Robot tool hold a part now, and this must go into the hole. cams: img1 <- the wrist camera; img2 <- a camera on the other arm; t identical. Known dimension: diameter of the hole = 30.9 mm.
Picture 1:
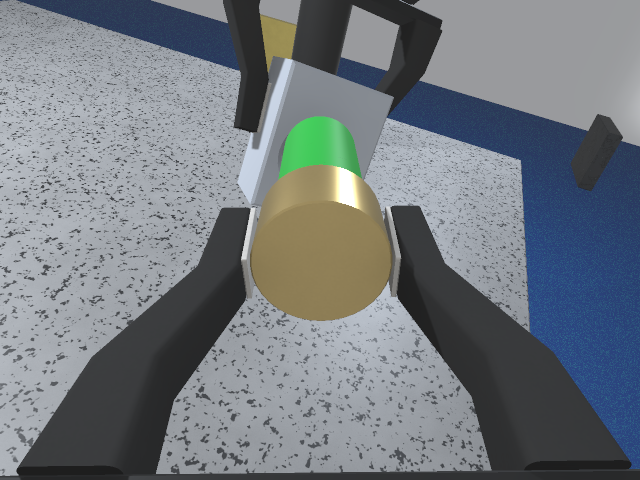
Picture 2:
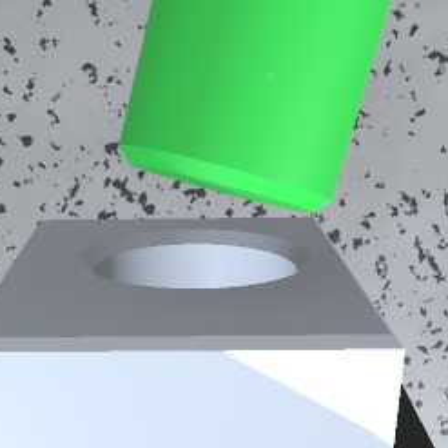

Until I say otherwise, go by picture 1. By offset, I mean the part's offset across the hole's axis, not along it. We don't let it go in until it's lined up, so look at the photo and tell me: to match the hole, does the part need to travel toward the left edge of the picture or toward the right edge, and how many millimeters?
Toward the right edge, 1.3 mm

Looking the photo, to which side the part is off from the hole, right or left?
Left

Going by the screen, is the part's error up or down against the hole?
The error is up on the screen.

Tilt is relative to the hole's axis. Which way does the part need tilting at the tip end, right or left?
Left

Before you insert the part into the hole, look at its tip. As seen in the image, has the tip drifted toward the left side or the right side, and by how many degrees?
The right side, 18 degrees

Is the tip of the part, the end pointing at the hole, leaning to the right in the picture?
Yes

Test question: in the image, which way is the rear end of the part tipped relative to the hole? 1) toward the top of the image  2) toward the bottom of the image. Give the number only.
2

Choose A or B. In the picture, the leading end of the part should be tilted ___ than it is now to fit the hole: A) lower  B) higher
A
